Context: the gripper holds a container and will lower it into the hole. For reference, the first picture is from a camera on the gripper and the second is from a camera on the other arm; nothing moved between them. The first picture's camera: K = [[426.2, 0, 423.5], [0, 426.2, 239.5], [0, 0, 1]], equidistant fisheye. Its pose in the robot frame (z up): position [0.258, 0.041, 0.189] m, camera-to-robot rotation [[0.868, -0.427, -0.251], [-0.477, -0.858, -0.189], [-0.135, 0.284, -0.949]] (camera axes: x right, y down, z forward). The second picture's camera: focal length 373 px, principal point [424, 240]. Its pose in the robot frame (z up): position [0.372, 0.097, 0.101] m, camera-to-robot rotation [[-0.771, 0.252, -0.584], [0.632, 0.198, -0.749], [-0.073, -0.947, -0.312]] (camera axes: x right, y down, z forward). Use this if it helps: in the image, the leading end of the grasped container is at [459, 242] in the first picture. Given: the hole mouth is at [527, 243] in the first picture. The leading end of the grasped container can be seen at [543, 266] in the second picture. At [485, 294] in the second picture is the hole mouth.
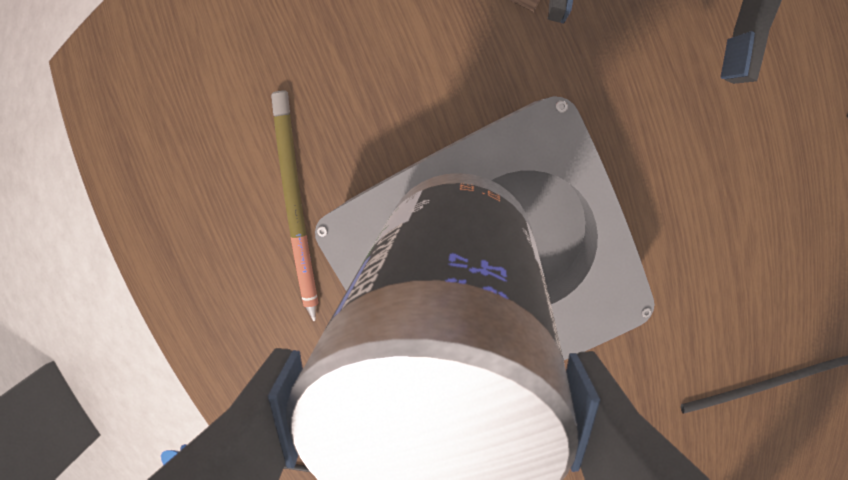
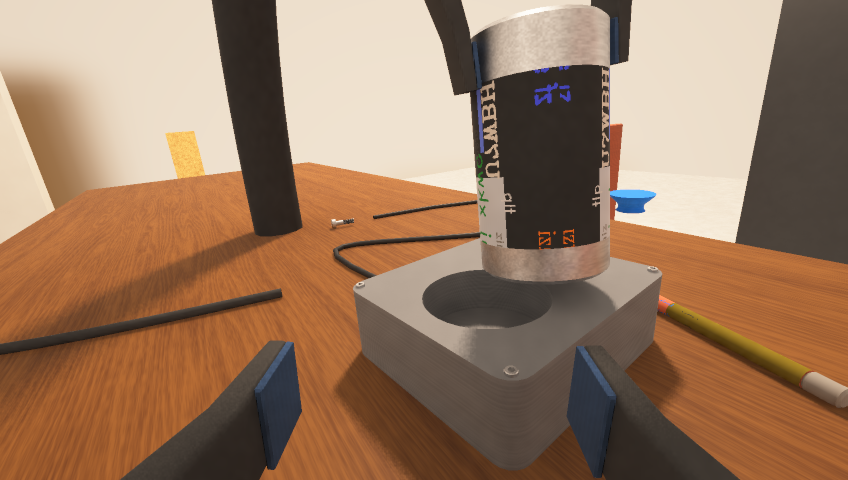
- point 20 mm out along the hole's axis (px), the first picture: [532, 258]
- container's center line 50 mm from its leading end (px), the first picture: [449, 313]
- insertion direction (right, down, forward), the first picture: [0.13, -0.28, 0.95]
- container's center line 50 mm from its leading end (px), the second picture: [539, 159]
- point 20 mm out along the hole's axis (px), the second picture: [484, 255]
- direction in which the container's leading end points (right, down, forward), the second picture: [0.10, 0.98, 0.20]
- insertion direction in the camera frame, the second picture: [0.07, 0.95, 0.31]
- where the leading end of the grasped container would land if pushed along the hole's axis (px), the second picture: [542, 288]
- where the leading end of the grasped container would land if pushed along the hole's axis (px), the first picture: [460, 234]

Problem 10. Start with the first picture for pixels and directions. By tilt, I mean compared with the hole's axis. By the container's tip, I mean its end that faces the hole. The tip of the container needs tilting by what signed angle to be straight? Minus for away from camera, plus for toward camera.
-7°

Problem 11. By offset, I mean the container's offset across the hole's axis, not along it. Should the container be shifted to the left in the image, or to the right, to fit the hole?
It should be shifted to the right.

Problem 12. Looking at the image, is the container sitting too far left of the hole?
Yes

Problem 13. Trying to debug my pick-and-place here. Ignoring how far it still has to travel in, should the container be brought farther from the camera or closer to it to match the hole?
Farther

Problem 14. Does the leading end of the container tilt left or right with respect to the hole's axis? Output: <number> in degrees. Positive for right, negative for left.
1

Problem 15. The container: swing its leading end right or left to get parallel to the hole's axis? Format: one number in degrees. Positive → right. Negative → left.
-1

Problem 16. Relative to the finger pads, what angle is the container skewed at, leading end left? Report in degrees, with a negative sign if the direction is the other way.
-6

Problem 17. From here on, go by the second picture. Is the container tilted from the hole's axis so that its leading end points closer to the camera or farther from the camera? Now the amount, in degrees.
closer, 6°

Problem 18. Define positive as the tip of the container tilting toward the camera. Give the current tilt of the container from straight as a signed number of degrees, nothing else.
6
